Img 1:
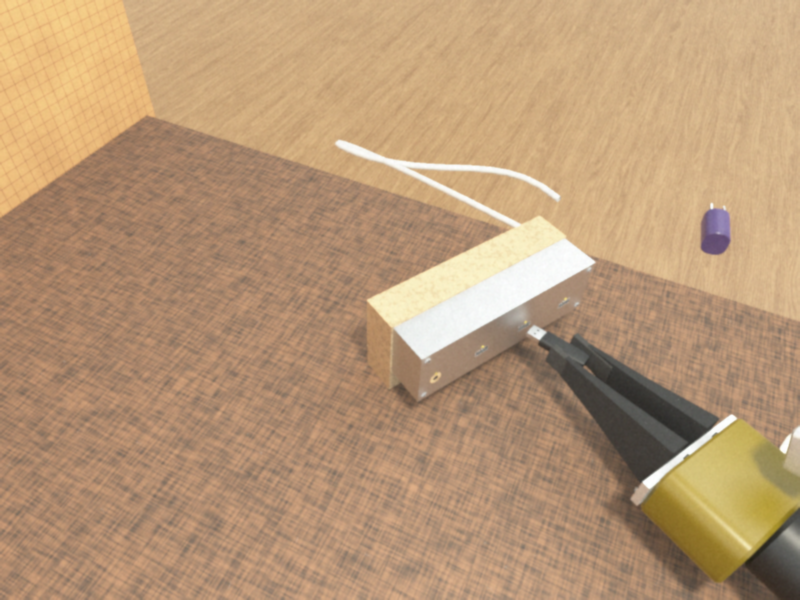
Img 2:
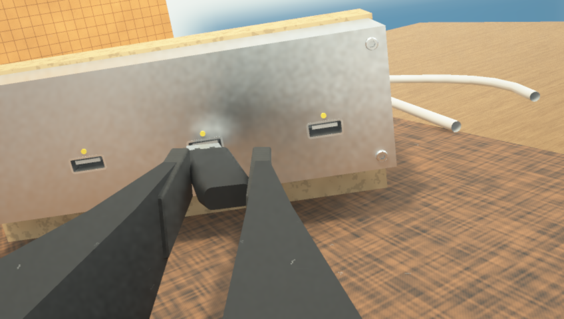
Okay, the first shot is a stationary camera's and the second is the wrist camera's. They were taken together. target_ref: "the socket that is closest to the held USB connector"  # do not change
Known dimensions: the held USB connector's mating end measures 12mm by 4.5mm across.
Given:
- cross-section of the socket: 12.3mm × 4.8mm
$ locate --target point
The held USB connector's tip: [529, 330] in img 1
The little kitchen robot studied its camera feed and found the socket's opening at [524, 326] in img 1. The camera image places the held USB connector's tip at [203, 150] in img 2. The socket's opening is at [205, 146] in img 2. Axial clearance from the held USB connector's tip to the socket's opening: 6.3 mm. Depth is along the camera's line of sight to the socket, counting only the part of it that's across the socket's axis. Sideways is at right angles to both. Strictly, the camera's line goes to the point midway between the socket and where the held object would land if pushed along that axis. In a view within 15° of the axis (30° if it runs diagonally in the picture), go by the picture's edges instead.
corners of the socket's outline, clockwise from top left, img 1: [519, 327], [530, 321], [529, 324], [518, 331]
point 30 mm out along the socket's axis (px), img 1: [550, 350]
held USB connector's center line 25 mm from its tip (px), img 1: [557, 346]
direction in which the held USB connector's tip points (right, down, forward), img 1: [-0.78, -0.48, 0.41]
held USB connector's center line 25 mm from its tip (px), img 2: [213, 170]
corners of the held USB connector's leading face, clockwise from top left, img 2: [186, 145], [218, 142], [219, 154], [187, 157]
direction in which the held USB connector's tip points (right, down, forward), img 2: [-0.28, -0.28, 0.92]
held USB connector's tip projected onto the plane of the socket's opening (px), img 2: [205, 144]
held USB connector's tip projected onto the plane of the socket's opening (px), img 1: [524, 325]

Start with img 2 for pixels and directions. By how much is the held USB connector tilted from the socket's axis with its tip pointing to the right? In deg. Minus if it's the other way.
-13

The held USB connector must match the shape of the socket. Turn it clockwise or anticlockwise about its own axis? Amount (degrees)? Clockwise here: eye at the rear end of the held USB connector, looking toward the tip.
8° anticlockwise

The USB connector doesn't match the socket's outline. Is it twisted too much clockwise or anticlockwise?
clockwise

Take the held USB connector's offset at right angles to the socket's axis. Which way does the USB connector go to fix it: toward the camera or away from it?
Away from the camera, 0.6 mm.

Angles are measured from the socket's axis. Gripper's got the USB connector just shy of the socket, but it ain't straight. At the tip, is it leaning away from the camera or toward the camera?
Away

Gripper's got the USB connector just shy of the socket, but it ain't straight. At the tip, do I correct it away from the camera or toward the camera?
Toward

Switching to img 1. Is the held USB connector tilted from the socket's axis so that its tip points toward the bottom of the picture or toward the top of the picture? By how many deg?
13° down

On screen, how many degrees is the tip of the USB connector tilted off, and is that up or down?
13°, down
